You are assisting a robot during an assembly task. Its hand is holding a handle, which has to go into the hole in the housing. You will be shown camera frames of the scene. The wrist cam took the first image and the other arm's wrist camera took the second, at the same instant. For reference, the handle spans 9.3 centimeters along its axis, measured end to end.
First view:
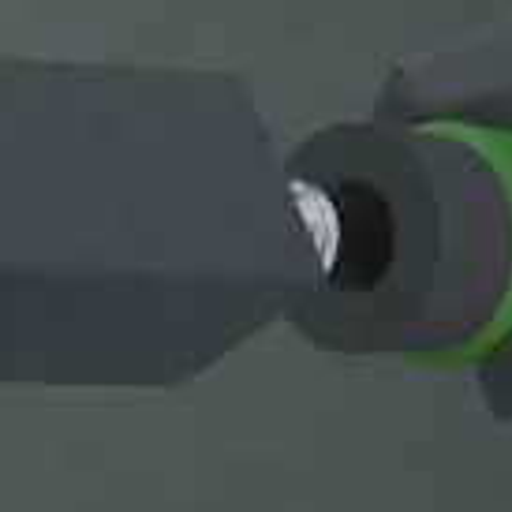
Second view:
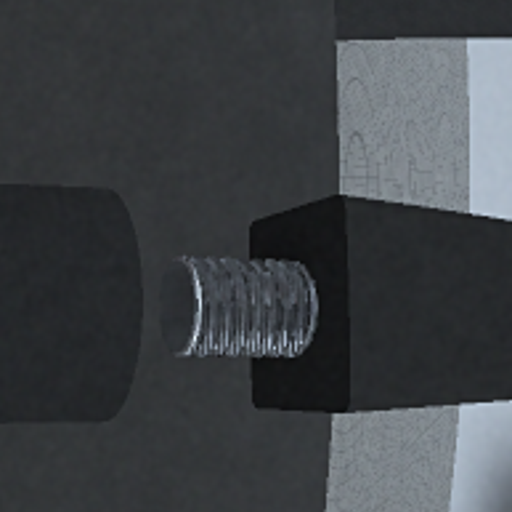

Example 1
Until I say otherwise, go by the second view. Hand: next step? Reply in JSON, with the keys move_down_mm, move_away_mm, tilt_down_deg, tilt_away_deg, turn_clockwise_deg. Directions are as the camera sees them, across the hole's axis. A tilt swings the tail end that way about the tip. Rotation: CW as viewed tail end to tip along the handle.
{"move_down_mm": 0.0, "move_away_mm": 0.0, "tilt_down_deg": 0, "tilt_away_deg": 0, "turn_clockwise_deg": 0}
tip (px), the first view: (299, 236)
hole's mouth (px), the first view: (348, 238)
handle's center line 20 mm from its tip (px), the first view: (151, 229)
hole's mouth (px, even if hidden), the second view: (101, 305)
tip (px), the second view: (175, 306)
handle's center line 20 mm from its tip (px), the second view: (348, 310)
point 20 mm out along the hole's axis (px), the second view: (286, 308)
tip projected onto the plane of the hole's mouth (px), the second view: (101, 305)
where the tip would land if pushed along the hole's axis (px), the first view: (348, 238)
